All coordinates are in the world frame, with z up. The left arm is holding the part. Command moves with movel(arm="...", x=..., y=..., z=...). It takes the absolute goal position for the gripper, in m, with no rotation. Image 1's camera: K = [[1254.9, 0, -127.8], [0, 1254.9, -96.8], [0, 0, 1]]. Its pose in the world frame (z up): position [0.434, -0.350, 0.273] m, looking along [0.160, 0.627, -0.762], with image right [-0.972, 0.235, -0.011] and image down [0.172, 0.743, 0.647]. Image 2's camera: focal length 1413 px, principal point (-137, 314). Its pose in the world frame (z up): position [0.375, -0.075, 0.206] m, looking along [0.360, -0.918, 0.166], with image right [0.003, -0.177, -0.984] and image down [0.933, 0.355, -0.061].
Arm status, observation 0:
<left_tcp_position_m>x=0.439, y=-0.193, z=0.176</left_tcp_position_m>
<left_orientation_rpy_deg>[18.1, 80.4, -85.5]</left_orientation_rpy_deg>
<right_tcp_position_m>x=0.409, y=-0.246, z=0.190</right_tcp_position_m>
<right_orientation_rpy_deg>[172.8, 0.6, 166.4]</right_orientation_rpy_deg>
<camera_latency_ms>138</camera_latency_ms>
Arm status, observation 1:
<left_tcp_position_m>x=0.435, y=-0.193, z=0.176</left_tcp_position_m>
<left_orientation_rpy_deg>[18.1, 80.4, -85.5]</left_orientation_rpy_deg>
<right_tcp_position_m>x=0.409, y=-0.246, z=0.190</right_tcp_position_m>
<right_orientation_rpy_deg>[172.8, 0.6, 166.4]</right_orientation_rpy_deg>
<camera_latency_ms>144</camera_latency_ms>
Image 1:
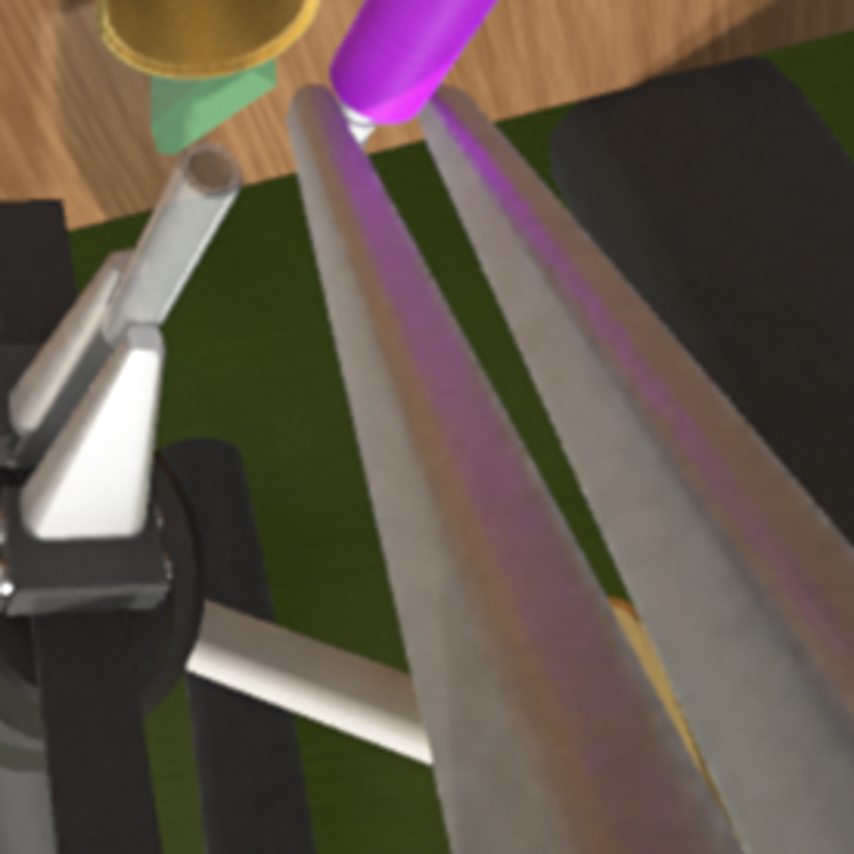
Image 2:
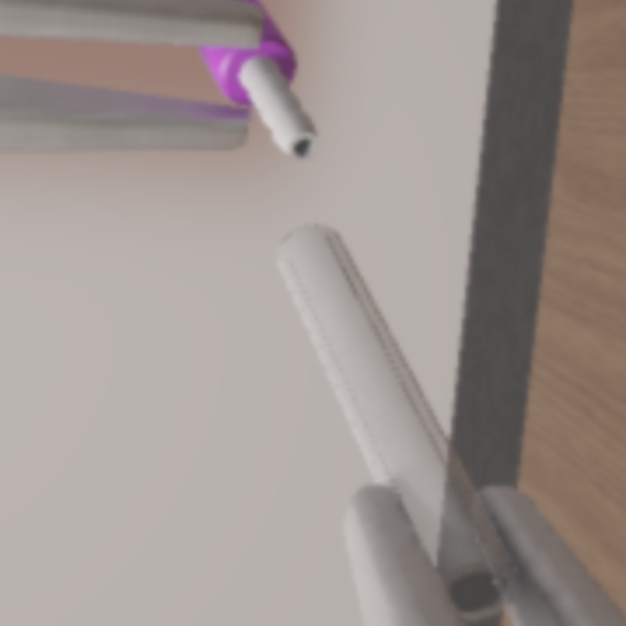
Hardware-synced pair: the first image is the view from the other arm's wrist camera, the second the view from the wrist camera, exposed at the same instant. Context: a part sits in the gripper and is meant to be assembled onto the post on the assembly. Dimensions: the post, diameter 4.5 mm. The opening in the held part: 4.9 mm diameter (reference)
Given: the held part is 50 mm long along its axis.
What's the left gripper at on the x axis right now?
0.435
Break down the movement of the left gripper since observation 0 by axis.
x=-0.004, y=0.000, z=0.000
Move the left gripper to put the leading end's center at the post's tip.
movel(arm="left", x=0.423, y=-0.193, z=0.178)
